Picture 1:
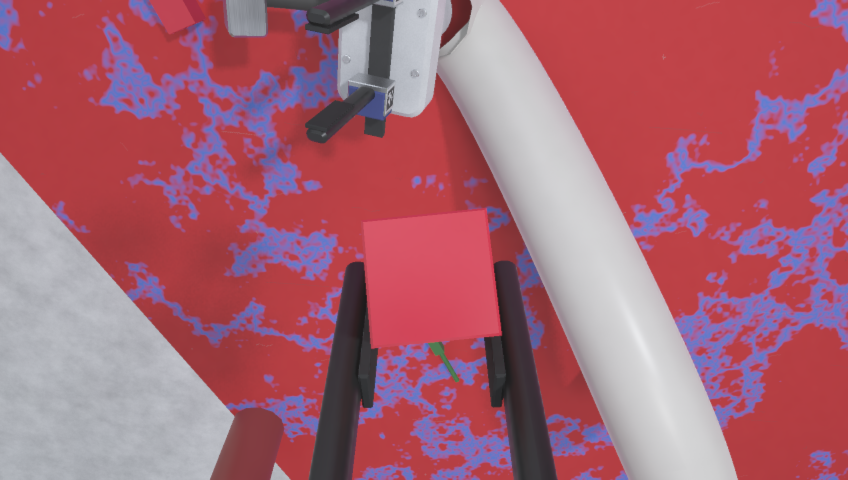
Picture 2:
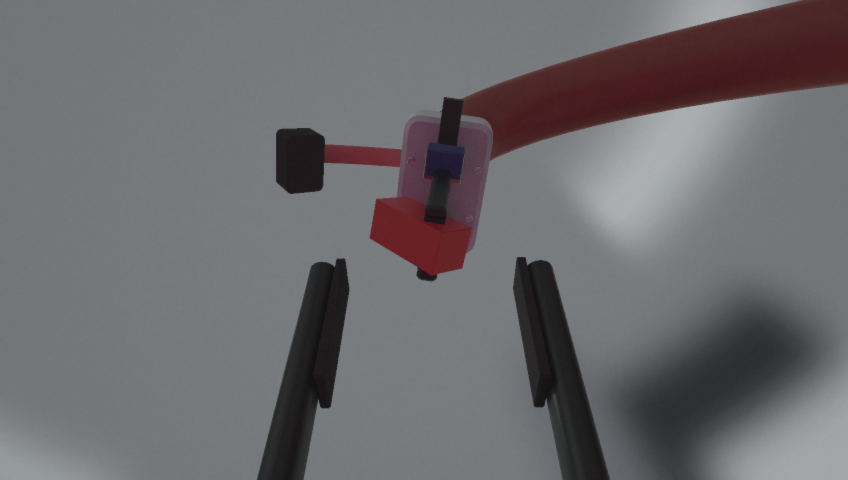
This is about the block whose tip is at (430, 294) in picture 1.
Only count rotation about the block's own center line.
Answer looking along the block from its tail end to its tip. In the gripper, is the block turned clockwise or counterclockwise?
Counterclockwise
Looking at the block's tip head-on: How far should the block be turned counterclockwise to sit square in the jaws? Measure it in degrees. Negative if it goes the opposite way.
5
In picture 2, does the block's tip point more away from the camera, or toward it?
Toward
